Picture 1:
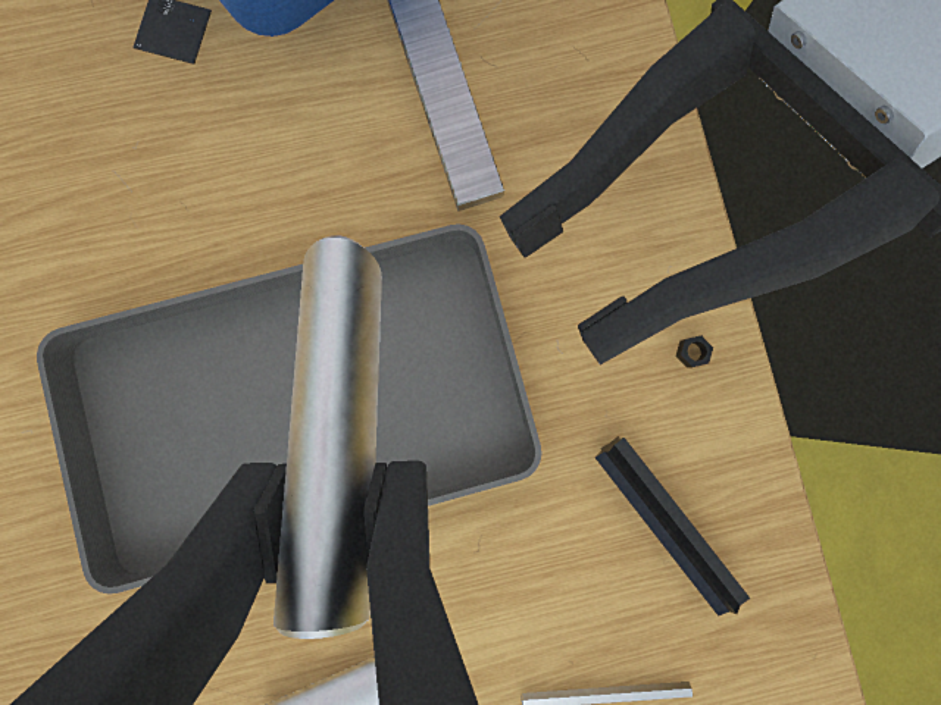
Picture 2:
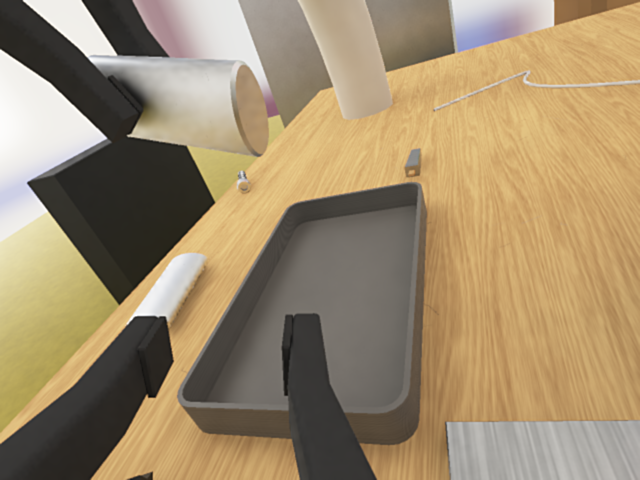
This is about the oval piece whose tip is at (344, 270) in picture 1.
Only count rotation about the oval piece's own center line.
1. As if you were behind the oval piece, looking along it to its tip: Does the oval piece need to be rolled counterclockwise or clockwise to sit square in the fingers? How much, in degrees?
Counterclockwise, 6.0°
